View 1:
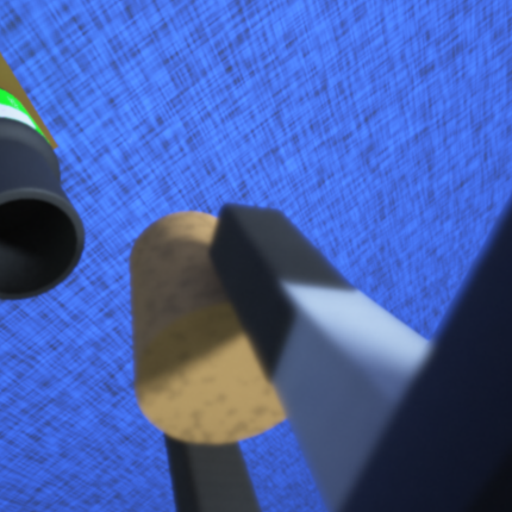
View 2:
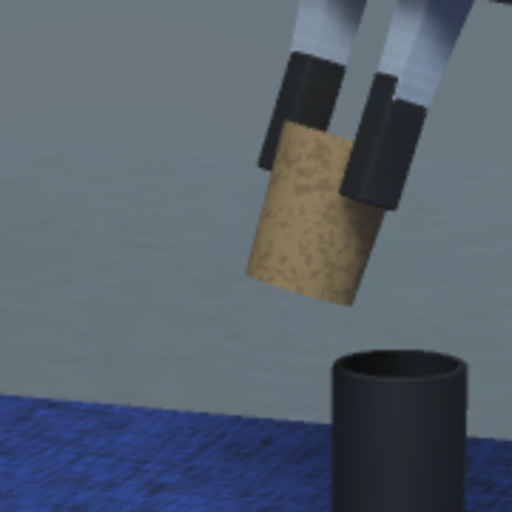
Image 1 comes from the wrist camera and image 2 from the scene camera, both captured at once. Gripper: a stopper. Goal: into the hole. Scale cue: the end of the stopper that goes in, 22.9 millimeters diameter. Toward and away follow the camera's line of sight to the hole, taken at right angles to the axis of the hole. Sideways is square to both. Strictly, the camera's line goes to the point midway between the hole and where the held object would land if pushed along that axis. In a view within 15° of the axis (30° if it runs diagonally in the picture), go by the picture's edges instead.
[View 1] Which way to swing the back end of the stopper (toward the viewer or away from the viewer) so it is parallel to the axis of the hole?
away
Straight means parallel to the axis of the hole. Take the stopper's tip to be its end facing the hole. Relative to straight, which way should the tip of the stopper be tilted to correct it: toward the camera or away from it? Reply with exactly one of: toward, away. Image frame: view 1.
toward
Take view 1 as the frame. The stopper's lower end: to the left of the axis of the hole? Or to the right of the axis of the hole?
right
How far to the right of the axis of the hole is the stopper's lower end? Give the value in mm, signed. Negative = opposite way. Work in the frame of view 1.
26.1
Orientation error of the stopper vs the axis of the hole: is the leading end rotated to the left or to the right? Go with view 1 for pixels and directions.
right
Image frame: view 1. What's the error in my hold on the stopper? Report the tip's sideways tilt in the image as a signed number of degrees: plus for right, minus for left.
15°
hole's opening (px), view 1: [23, 248]
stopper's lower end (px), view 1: [184, 261]
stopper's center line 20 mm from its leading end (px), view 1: [207, 328]
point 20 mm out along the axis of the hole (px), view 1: [44, 307]
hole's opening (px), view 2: [399, 363]
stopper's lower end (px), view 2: [298, 289]
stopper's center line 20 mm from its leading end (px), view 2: [329, 190]
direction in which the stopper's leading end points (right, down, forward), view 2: [-0.29, 0.95, 0.12]
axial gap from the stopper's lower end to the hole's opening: 19.1 mm
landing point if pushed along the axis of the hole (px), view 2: [298, 385]
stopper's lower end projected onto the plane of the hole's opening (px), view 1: [144, 217]
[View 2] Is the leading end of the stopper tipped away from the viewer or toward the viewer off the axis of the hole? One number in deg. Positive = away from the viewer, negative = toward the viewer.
-8
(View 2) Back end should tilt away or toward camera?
toward
